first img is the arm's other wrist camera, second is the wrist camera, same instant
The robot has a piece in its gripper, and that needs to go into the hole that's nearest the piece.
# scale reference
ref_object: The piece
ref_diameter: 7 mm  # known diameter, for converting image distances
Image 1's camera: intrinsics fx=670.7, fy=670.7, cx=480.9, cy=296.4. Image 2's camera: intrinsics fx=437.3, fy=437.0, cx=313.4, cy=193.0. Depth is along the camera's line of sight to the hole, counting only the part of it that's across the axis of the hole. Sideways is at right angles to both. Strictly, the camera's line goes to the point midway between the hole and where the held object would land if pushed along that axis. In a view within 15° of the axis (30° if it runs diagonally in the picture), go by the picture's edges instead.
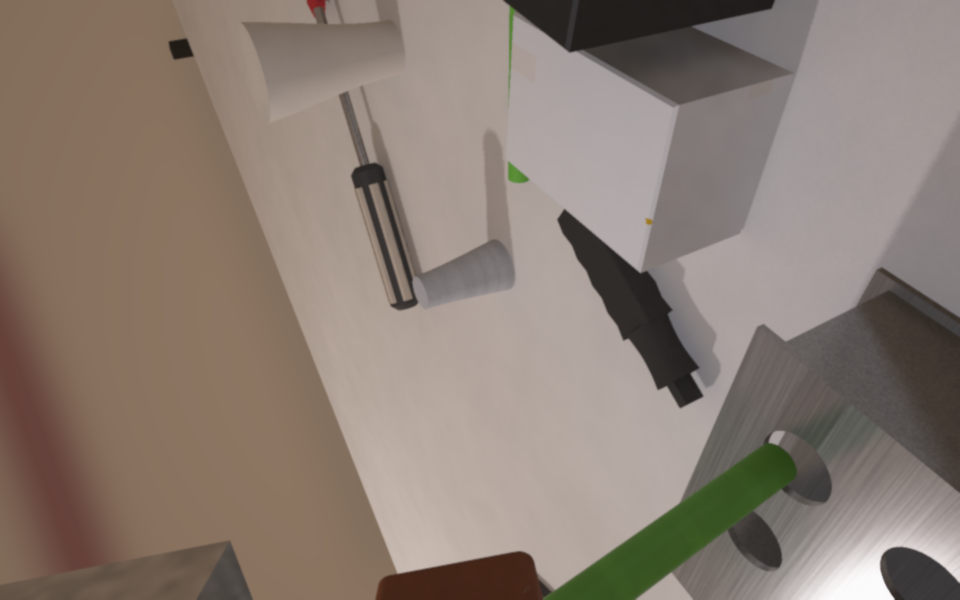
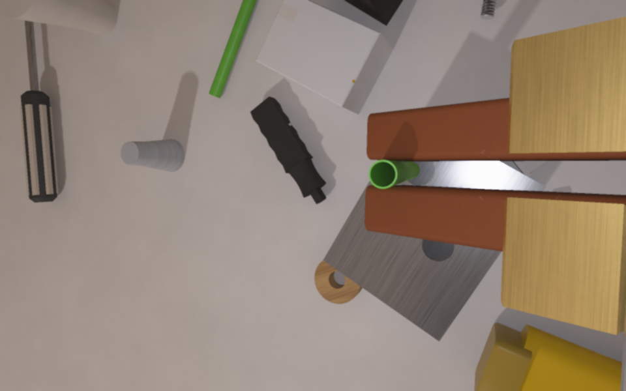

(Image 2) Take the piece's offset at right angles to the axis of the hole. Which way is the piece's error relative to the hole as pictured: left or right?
Left
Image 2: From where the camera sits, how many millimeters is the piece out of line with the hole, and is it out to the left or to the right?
3.1 mm, to the left
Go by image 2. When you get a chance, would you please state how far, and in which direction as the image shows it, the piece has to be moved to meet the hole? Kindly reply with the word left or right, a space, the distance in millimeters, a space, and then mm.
right 3.1 mm
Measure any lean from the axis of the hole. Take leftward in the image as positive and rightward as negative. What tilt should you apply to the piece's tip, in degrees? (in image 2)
-4°
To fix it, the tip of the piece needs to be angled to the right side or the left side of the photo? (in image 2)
It needs to be angled to the right side.
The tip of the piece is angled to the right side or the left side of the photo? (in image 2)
It is angled to the left side.
